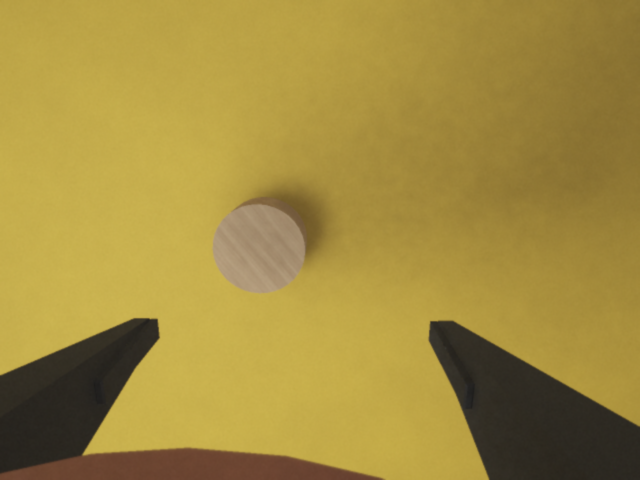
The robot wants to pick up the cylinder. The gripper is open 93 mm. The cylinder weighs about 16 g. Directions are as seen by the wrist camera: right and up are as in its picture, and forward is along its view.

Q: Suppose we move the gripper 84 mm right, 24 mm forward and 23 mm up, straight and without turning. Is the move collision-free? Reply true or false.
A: true
